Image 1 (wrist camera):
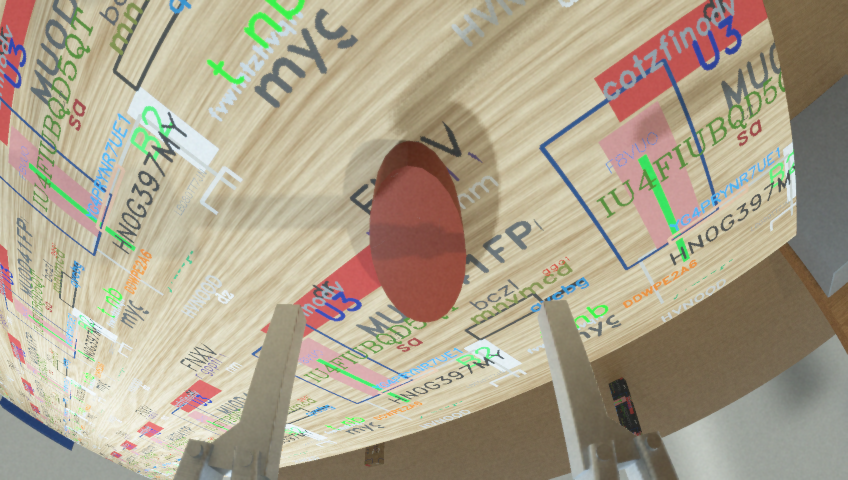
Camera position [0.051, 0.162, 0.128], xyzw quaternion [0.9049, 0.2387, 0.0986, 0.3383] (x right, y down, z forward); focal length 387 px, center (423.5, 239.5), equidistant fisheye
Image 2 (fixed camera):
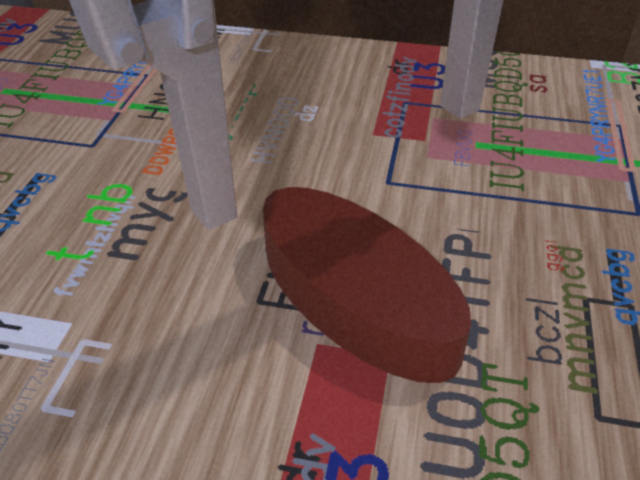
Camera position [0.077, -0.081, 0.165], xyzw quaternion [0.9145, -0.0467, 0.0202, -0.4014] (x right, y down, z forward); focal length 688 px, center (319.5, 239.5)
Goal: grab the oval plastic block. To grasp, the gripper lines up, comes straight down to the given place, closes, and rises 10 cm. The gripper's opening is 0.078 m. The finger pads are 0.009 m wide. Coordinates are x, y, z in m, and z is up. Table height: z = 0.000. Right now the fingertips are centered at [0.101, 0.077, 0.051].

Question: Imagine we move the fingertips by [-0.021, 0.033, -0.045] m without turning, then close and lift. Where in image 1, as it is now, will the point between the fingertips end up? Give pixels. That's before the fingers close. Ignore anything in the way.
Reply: [414, 138]

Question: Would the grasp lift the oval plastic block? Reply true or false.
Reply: false
